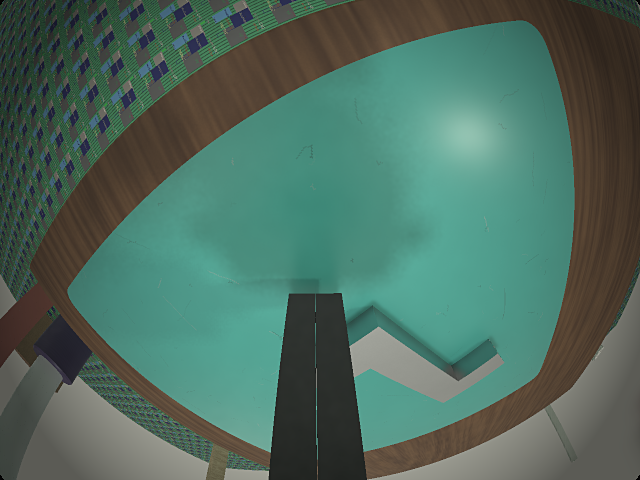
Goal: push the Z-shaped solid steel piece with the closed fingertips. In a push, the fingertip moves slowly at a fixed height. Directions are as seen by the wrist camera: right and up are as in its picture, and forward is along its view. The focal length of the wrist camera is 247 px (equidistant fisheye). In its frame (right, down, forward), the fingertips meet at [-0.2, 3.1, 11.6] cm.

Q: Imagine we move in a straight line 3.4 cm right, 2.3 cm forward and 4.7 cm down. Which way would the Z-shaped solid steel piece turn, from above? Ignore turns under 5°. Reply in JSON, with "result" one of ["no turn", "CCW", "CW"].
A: {"result": "CCW"}

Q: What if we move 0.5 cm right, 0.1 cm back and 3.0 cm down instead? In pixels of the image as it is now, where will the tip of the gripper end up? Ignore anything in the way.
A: [325, 360]

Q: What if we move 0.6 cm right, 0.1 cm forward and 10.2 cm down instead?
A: [326, 449]
